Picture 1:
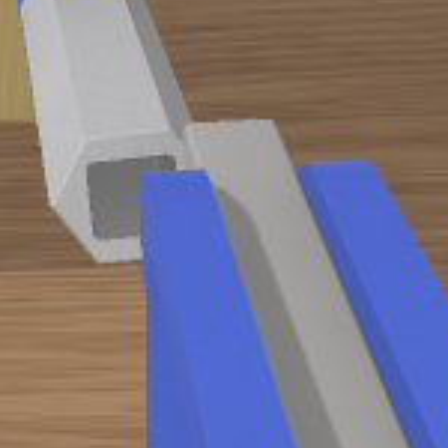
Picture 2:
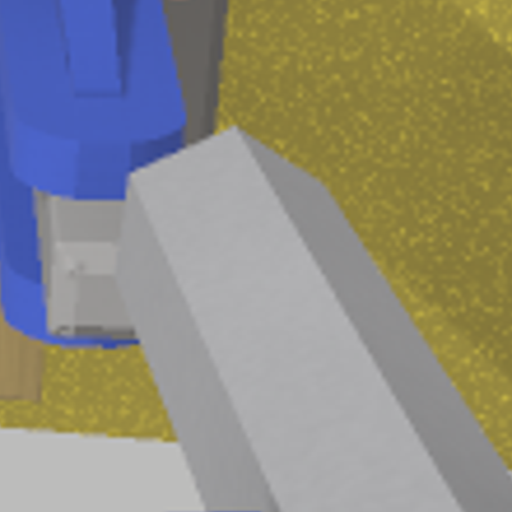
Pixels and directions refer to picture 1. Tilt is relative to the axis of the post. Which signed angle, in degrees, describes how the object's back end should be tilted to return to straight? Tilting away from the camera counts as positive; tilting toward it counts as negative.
-5°

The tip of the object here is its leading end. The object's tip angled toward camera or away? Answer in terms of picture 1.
toward

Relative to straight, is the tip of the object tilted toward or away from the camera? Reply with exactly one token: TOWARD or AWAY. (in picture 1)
TOWARD

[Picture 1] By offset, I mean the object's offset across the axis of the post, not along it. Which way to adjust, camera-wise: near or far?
Near.

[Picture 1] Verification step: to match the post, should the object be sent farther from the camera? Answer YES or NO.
NO

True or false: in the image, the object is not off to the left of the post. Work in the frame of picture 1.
False

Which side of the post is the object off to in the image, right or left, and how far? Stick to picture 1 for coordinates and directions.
Left, 7.4 mm
